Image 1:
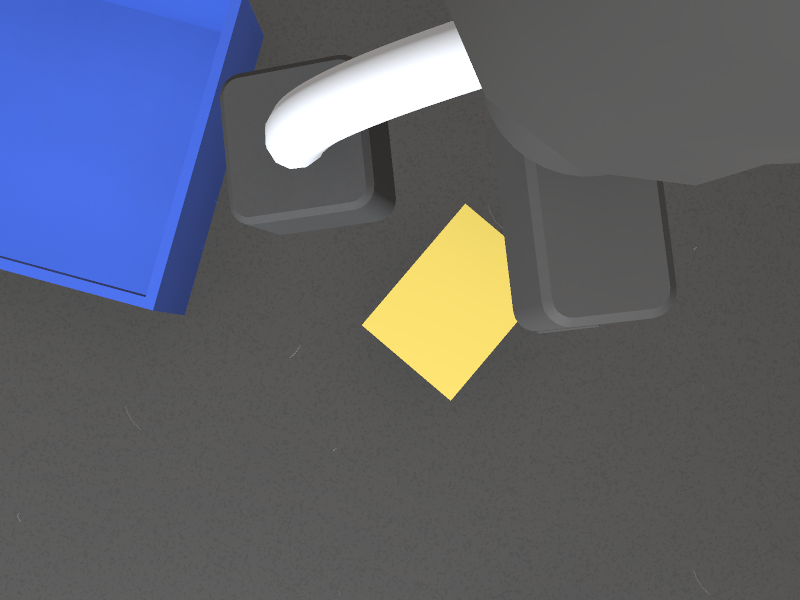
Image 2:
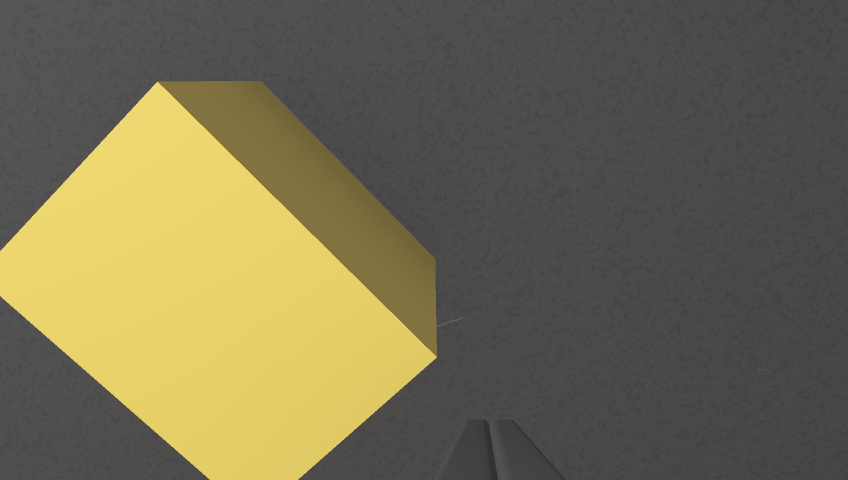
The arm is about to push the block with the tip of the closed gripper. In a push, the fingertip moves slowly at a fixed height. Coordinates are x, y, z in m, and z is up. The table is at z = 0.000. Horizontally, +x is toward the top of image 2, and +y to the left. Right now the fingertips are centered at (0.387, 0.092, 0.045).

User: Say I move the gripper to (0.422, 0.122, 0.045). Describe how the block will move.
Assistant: It slides, and turns counterclockwise by about 30° (seen from above).
